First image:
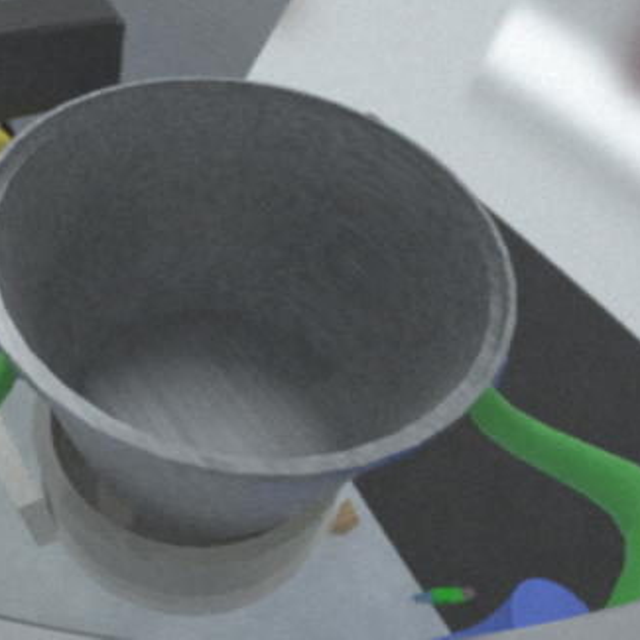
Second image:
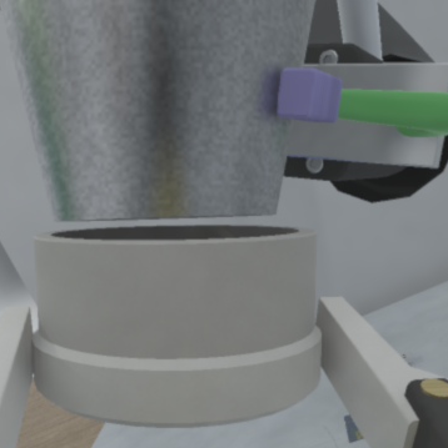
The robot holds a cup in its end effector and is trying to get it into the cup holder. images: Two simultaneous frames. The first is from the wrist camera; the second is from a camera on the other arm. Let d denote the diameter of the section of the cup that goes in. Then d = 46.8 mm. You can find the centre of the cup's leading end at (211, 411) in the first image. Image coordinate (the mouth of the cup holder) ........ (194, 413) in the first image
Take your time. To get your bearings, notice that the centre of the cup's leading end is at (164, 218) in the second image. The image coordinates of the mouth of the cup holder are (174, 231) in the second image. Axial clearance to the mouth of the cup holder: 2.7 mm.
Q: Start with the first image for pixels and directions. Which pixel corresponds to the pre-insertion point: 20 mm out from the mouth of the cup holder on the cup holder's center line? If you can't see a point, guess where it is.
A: (201, 345)
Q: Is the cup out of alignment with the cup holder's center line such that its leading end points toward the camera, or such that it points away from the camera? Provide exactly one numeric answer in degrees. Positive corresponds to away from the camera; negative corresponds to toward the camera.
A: 1.6
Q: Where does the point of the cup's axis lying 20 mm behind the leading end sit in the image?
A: (226, 344)
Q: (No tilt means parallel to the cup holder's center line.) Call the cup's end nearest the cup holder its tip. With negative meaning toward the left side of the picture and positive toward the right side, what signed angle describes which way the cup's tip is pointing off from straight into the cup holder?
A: -2.0°
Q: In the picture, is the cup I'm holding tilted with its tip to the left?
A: Yes
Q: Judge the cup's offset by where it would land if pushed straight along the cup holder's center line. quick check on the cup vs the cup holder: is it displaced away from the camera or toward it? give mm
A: toward the camera, 1 mm
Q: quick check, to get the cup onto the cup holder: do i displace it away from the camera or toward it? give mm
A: away from the camera, 1 mm
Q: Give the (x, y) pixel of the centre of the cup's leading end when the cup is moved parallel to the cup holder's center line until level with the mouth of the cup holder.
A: (210, 419)
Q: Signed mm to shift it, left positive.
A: 3 mm
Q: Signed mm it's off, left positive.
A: -3 mm
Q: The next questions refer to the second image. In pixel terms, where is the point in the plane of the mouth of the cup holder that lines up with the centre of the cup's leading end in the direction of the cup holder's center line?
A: (165, 230)
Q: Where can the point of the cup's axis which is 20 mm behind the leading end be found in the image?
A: (161, 121)
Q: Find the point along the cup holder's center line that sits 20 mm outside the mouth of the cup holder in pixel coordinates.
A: (173, 133)
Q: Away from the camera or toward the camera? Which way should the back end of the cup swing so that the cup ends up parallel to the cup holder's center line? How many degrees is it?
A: 2.4 deg toward
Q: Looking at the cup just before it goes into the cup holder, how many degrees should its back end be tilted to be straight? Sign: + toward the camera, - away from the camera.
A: +2.4°
